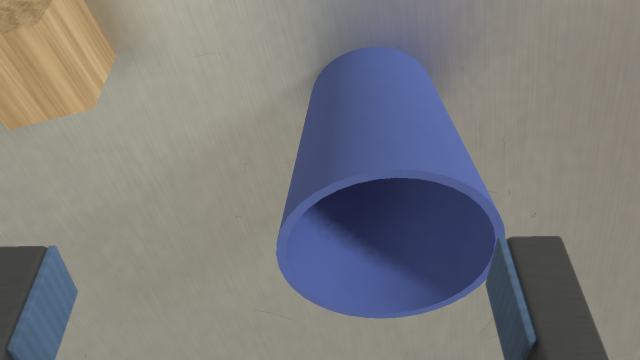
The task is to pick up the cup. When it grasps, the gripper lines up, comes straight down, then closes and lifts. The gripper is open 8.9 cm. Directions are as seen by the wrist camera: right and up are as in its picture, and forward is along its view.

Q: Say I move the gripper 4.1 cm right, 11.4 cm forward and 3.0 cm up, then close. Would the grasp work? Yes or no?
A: No

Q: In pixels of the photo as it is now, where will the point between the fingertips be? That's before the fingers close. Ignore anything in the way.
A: (403, 149)

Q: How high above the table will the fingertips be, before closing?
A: 4.9 cm

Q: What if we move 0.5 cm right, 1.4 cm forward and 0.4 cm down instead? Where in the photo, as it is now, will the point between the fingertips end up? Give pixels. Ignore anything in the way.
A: (304, 275)

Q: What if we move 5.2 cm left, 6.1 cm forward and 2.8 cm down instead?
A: (123, 327)
